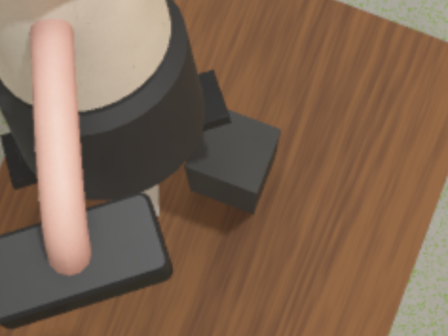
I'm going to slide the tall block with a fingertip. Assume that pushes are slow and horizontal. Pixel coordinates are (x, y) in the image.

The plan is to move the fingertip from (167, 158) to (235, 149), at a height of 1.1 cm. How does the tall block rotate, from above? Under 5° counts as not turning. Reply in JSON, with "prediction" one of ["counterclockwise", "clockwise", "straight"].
{"prediction": "clockwise"}

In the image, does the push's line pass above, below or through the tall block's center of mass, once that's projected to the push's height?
Above it
